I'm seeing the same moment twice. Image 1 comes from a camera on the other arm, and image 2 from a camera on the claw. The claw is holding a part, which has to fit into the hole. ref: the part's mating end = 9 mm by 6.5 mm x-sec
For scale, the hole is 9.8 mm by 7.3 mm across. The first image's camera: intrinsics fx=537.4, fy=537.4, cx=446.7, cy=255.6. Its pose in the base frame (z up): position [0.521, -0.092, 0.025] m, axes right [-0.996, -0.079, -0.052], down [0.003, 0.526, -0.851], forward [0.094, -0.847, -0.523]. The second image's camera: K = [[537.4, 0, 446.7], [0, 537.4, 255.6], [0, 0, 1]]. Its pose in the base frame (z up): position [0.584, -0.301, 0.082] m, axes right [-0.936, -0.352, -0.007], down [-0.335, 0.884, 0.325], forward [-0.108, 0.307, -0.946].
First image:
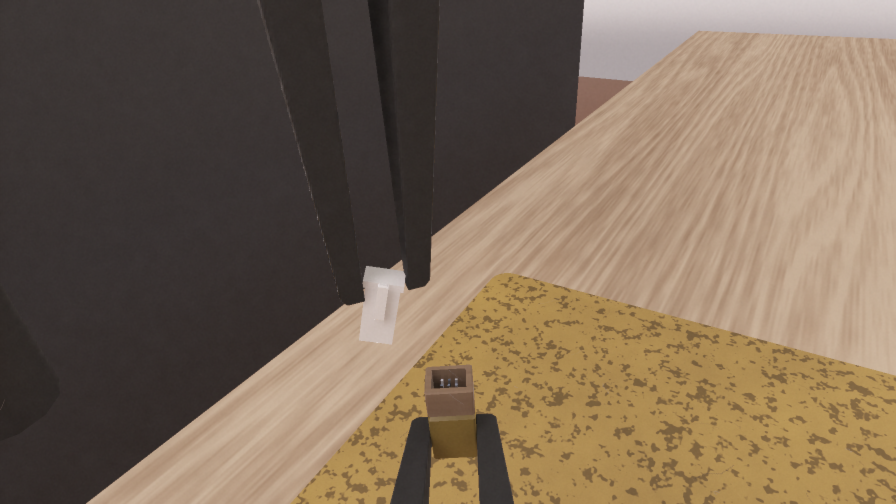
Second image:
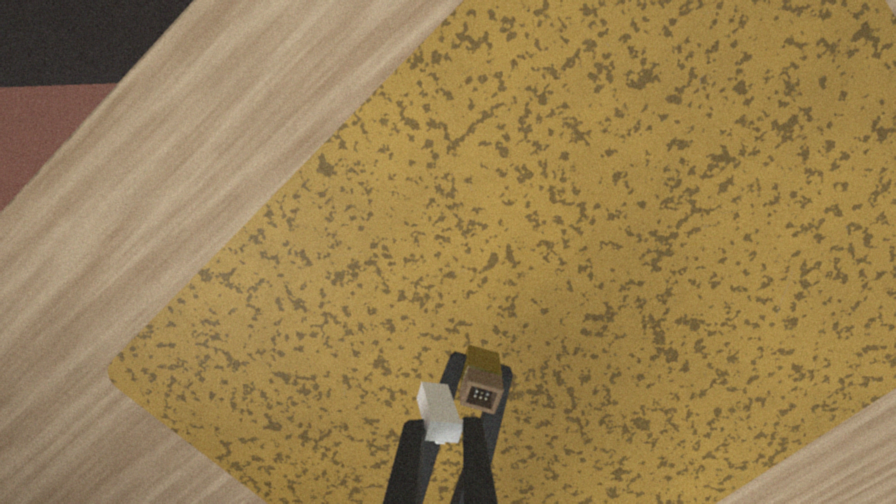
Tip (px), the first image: (376, 335)
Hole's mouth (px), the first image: (448, 378)
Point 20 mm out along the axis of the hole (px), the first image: (442, 322)
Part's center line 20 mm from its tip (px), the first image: (384, 276)
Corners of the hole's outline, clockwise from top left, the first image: (431, 370), (465, 368), (466, 386), (430, 388)
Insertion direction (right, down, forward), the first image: [0.08, 0.85, 0.52]
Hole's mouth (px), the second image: (481, 397)
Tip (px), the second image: (432, 390)
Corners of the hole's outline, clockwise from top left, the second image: (471, 385), (497, 392), (491, 409), (465, 402)
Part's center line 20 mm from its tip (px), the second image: (444, 431)
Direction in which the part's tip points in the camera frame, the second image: [-0.21, -0.38, 0.90]
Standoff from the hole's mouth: 12.6 mm
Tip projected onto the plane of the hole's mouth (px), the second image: (434, 371)
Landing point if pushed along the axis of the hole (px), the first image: (383, 369)
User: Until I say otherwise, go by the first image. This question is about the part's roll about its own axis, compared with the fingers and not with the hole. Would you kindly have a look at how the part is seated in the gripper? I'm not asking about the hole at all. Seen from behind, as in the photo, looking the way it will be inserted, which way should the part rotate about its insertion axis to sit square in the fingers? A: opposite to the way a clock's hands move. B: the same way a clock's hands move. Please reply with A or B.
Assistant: A
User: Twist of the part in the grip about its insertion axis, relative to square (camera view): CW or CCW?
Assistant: CW
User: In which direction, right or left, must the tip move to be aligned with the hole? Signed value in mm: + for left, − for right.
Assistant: -17.9
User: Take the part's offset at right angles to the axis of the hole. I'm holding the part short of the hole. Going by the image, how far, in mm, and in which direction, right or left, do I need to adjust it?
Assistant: 17.9 mm, right
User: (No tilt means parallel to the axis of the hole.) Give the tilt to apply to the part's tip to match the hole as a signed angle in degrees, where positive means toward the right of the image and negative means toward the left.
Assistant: +15°
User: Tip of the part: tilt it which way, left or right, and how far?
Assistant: 15° to the right
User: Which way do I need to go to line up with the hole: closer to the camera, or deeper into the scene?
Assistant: Closer to the camera.
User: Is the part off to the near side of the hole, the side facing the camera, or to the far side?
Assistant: far
